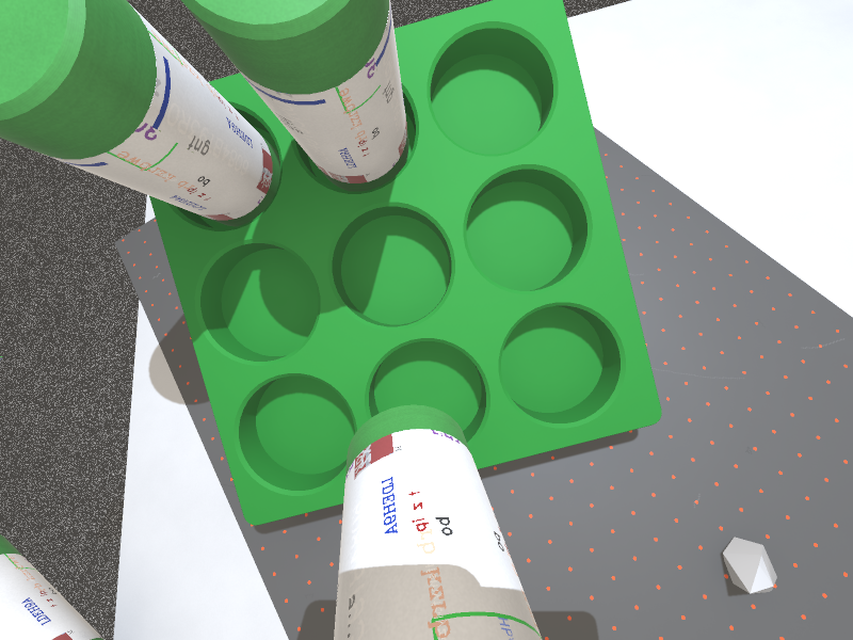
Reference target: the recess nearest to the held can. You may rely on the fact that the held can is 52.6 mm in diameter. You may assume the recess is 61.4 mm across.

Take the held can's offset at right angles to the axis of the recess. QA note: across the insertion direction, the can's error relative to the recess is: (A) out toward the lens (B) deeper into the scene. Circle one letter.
B
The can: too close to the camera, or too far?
Too far
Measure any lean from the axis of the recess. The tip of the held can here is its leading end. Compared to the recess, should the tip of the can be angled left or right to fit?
Right.
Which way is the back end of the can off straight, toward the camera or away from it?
Away from the camera, by 18°.
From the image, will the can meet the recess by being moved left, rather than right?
No
